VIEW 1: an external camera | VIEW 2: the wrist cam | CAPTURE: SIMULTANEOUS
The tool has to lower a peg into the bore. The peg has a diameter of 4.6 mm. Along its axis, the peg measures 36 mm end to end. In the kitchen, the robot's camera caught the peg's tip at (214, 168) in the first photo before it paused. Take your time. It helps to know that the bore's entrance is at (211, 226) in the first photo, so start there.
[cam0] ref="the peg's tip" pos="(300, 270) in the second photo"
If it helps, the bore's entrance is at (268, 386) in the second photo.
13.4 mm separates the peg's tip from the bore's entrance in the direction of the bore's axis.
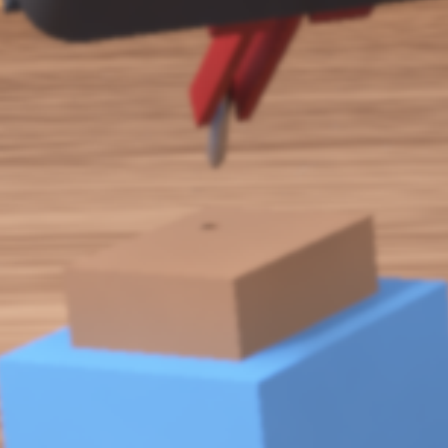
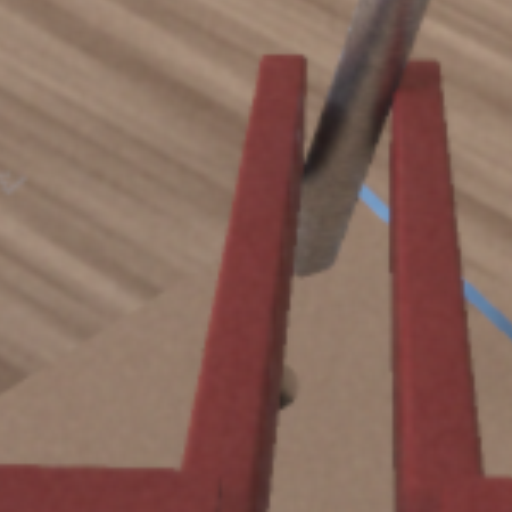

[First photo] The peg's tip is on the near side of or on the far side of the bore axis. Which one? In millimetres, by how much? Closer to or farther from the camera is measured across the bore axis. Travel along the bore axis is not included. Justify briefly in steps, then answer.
The first photo: bottom at (214, 168), bore at (211, 226)
The second photo: bottom at (300, 270), bore at (268, 386)
Let g be the gap along the axis, d the offset away from the first photo's camera, and s the offset to the right in the first photo
s ≈ 2.0 mm
In the first photo it looks 13.5 mm out along the axis: 0.97 g + 0.23 d = 13.5
In the second photo it looks 8.6 mm out along the axis: 0.57 g + 0.79 d - 0.23 s = 8.6
Solving: g = 13.5 mm, d = 1.7 mm
Answer: Far side, 1.7 mm

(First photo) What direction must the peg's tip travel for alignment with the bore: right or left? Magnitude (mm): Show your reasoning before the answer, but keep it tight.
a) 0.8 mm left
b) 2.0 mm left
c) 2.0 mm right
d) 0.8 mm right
Bottom at (214, 168), bore at (211, 226)
Gap along the axis ≈ 13.4 mm
Pushed straight in, it lands at (220, 223)
Its miss has a component of 8.4 px right
Scale that way ≈ 4.28 px/mm
Offset = 8.4 / 4.28 = 2.0 mm
Answer: b

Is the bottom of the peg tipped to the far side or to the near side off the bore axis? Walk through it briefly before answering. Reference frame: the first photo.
If it were straight, the peg would be seen about 78° from end-on
It's seen about 80° from end-on
Its rear end leans 80 - 78 = 2° to the far side, so its bottom points to the near side
Answer: Near side
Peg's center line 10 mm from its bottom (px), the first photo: (219, 127)
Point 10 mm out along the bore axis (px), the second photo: (269, 310)
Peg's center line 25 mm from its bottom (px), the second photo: (375, 54)
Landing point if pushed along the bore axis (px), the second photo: (298, 373)
